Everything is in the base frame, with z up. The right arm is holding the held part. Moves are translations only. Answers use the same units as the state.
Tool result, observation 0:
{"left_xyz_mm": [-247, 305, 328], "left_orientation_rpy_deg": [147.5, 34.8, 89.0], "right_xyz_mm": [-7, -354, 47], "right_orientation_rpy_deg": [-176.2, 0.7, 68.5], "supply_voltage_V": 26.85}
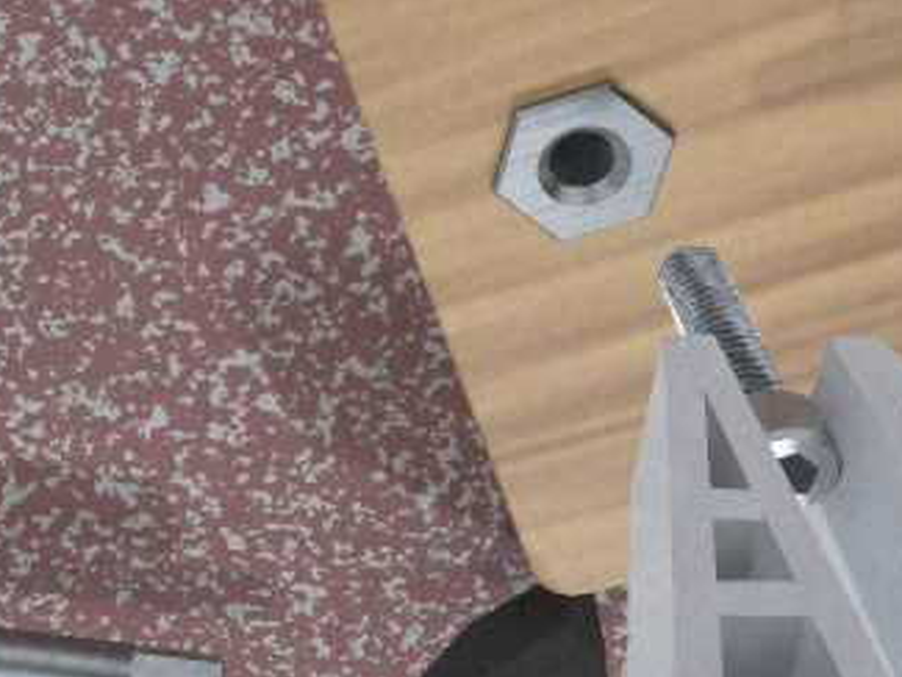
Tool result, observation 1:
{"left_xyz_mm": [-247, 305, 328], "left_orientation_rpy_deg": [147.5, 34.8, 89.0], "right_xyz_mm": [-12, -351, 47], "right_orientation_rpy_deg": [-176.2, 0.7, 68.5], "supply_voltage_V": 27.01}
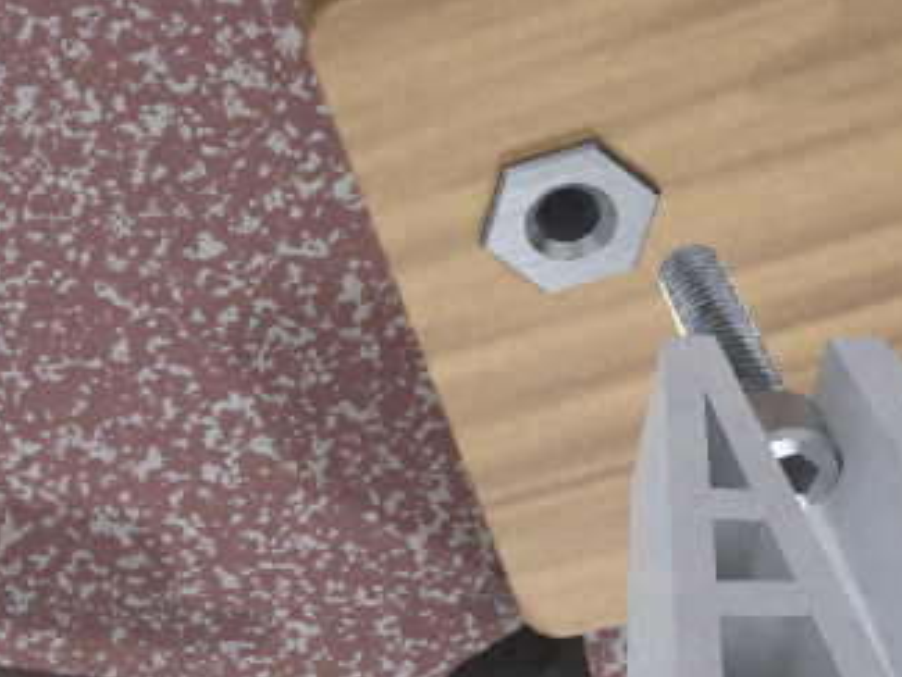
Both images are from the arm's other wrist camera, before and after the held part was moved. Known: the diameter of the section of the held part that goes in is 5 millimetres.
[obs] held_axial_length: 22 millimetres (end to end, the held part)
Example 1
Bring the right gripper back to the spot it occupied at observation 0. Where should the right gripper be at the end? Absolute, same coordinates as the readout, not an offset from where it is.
[-7, -354, 47]

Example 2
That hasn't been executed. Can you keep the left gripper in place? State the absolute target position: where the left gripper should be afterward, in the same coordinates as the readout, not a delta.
[-247, 305, 328]
